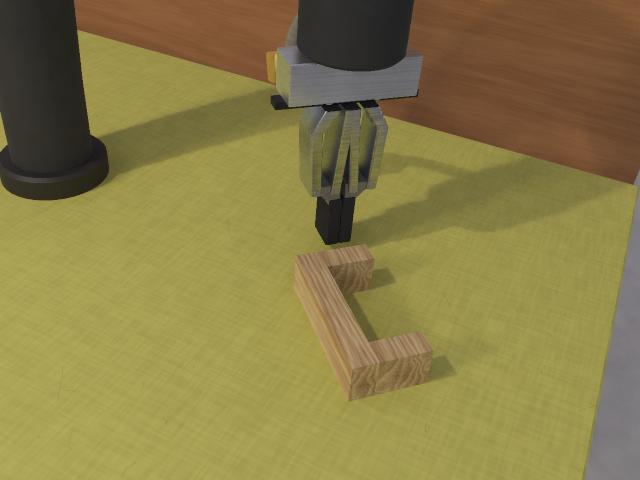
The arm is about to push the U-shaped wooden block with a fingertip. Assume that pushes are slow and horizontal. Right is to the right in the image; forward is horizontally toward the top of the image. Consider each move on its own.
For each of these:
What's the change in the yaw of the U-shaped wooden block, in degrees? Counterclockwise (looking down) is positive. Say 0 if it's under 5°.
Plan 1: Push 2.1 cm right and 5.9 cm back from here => -9
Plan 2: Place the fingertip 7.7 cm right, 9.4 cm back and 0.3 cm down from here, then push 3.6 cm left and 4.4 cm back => -22
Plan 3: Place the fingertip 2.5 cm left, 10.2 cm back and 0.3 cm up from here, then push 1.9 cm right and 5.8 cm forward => -22
